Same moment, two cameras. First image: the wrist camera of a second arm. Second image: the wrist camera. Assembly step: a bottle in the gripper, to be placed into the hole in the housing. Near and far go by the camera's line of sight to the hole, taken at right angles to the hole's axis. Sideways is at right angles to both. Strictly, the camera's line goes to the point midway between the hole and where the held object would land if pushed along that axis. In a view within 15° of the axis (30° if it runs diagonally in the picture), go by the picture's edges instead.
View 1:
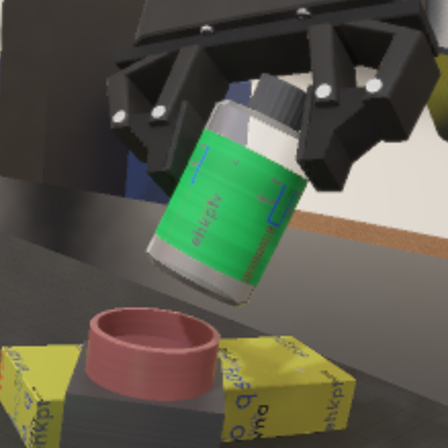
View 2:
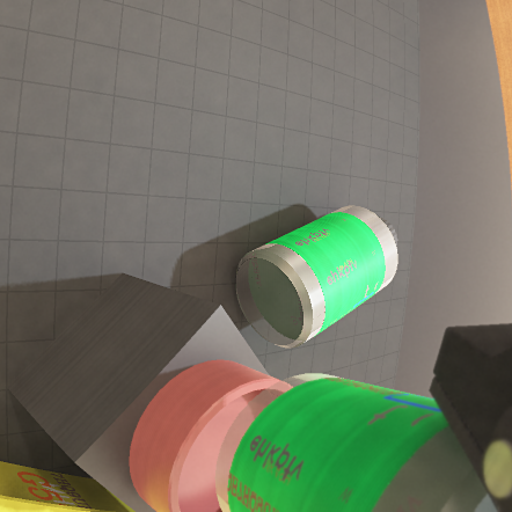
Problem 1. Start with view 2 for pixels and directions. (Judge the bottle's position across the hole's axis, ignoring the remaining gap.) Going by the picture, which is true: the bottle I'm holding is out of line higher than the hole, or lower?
higher
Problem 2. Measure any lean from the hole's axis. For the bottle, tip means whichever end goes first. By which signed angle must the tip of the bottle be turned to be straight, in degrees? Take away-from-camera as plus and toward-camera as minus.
-21.3°
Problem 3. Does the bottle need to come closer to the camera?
No.
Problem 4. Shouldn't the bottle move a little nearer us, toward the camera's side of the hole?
No
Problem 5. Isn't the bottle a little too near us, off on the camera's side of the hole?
Yes
